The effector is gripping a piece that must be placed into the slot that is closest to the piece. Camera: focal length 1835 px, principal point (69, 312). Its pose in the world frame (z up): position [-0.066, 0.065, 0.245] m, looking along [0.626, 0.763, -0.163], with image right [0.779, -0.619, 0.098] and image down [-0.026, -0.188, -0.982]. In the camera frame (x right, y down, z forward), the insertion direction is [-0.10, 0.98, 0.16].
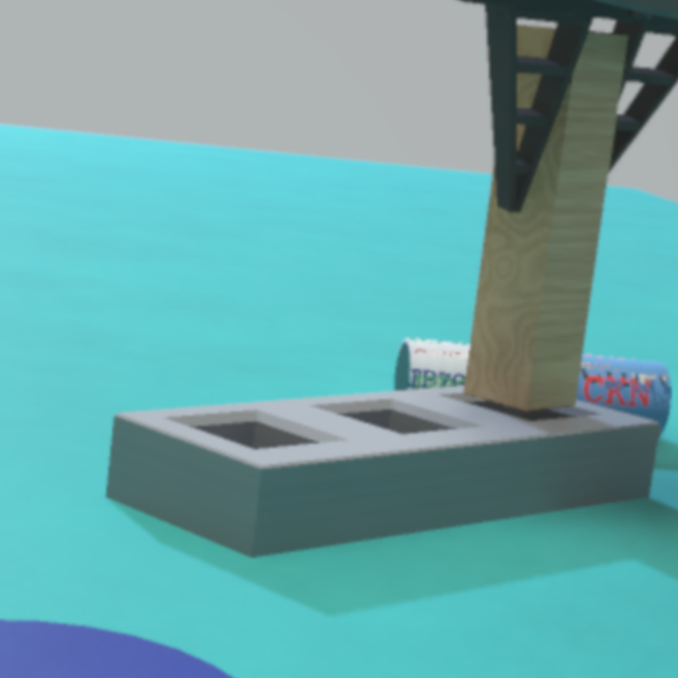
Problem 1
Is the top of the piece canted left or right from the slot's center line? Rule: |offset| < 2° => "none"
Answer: none
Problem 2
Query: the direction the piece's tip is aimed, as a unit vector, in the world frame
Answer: [0.00, 0.00, -1.00]
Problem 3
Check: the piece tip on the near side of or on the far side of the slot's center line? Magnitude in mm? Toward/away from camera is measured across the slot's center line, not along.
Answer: Can't tell exactly from this view: somewhere between 8.0 mm to the near side and 4.0 mm to the far side. A closer look or another angle would help.
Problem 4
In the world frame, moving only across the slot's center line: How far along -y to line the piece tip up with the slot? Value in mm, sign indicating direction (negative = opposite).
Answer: 0.0
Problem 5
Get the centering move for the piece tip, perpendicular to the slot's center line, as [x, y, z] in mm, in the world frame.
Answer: [0.5, 0.0, 0.0]
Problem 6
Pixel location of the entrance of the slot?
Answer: (519, 404)
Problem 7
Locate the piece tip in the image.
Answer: (519, 400)
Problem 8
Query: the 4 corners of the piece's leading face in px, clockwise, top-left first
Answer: (463, 393), (512, 389), (575, 406), (526, 411)
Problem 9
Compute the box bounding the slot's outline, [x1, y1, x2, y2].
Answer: [448, 390, 591, 419]
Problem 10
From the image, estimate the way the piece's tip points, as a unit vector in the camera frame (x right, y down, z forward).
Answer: [-0.09, 0.98, 0.16]
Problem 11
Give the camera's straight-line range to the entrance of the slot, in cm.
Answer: 44.4 cm
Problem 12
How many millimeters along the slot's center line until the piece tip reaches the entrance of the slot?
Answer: 1.0 mm
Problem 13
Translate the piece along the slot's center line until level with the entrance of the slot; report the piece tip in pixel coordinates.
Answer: (518, 404)
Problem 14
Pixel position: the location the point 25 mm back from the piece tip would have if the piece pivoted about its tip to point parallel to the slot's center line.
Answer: (533, 295)
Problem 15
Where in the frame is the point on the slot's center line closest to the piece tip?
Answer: (520, 400)
